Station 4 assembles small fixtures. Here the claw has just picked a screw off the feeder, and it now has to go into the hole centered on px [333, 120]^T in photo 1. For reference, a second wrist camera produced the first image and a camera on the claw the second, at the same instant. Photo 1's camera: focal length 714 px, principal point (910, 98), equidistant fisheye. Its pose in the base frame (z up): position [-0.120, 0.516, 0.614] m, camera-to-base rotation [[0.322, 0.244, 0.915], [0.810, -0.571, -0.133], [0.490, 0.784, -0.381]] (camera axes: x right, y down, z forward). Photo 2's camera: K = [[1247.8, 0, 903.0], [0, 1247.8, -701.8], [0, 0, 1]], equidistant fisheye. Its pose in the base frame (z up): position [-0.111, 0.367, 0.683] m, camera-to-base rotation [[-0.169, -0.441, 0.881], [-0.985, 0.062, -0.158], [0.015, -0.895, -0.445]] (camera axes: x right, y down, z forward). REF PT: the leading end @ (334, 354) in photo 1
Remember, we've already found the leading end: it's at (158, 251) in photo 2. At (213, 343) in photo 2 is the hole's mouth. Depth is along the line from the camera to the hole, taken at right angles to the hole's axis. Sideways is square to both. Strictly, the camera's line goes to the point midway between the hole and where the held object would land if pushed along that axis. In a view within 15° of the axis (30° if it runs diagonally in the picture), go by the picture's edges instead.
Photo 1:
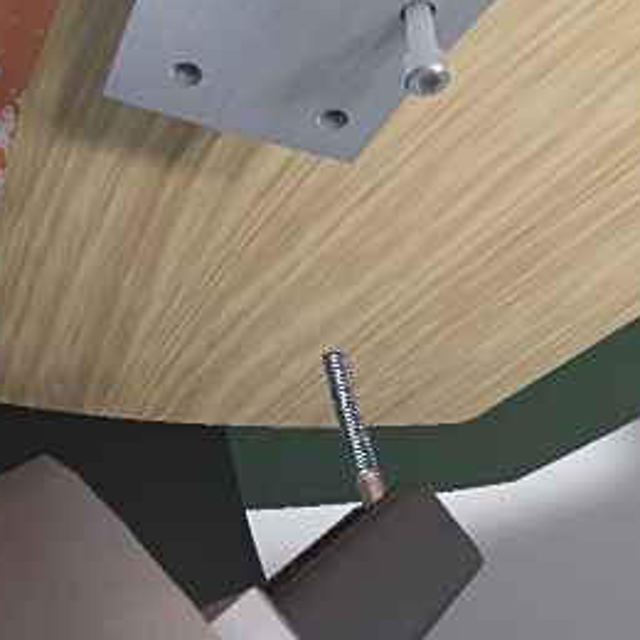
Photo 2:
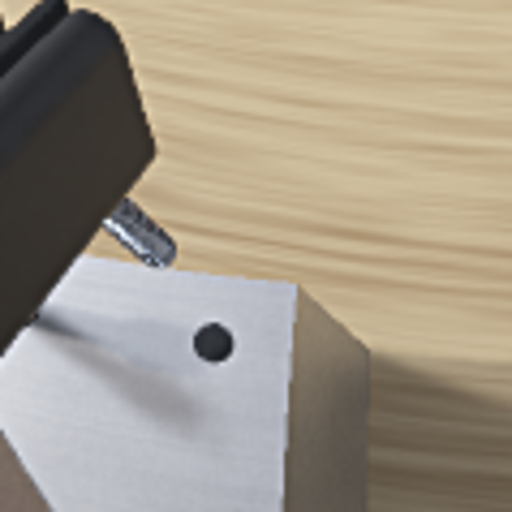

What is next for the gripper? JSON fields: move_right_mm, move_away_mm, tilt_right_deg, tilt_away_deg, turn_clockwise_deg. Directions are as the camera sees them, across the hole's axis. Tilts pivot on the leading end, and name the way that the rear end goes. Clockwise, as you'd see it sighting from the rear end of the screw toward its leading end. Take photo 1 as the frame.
{"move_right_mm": 5.3, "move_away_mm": -7.8, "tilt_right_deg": 0, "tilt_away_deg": 0, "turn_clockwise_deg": 0}
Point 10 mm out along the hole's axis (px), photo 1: (338, 176)
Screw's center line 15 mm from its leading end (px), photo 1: (361, 459)
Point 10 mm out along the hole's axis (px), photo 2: (175, 314)
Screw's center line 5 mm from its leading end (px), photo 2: (134, 229)
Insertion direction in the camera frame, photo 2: [-0.01, 0.90, 0.45]
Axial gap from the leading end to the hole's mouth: 33 mm
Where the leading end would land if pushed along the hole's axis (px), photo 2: (290, 359)
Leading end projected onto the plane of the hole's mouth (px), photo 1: (304, 152)
